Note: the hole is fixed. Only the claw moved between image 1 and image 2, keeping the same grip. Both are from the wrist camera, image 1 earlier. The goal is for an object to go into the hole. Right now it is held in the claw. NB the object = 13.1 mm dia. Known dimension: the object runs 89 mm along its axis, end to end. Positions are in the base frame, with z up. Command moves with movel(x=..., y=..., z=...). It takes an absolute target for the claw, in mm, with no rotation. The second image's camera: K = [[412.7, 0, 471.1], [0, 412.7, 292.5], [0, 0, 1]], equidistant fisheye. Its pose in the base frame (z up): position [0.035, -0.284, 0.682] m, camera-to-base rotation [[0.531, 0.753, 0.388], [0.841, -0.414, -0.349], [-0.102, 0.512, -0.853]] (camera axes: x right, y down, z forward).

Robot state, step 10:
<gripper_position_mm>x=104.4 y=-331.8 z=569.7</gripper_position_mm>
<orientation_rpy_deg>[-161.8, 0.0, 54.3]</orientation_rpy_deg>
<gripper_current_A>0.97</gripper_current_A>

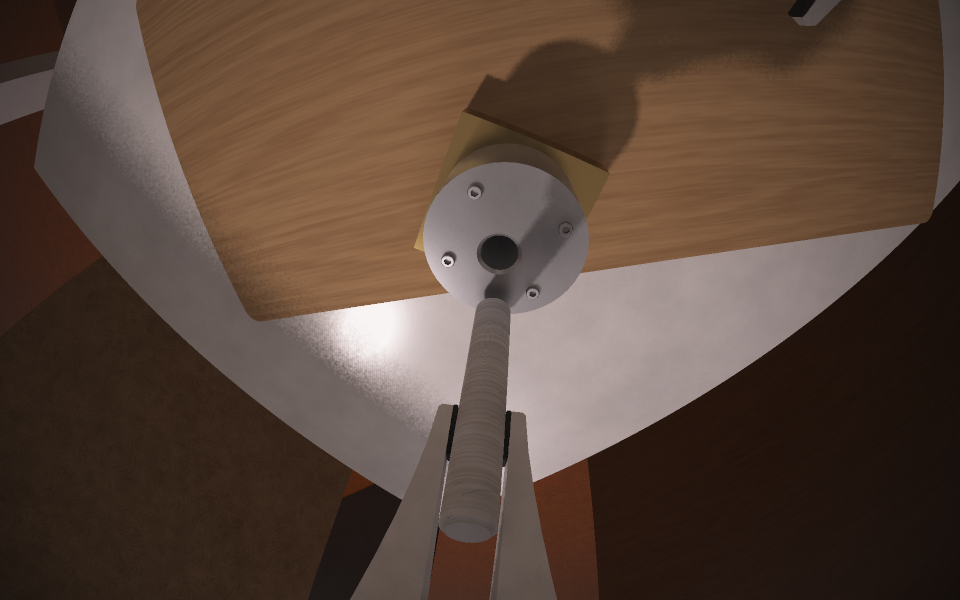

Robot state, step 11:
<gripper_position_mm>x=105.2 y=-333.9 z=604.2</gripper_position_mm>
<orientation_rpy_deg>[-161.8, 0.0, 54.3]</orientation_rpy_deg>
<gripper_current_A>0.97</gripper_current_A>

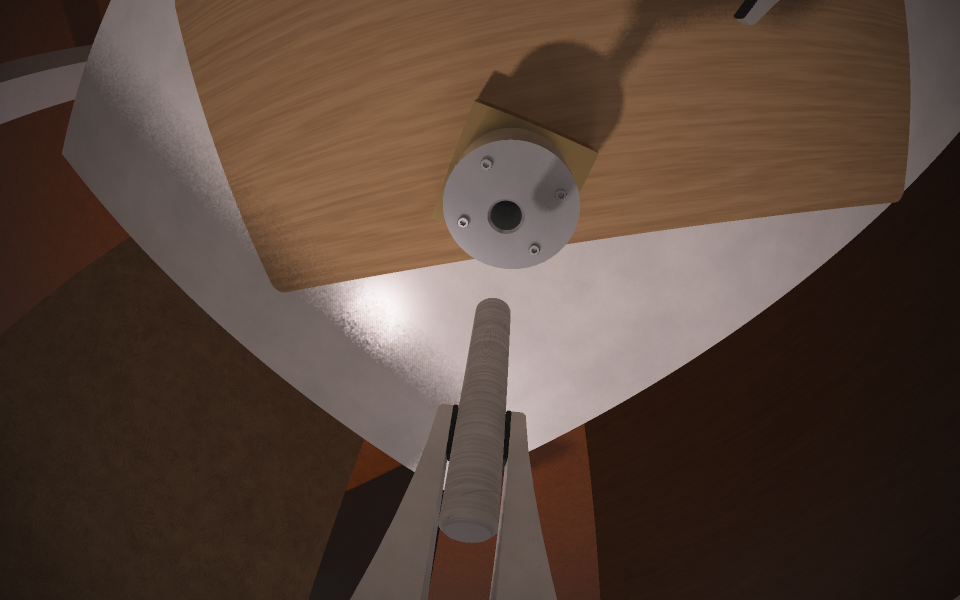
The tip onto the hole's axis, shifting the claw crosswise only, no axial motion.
movel(x=87.0, y=-319.1, z=604.2)
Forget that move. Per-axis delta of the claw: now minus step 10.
x=0.8 y=-2.1 z=34.5
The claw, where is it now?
x=105.2 y=-333.9 z=604.2
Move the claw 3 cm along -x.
movel(x=75.2, y=-333.9, z=604.2)
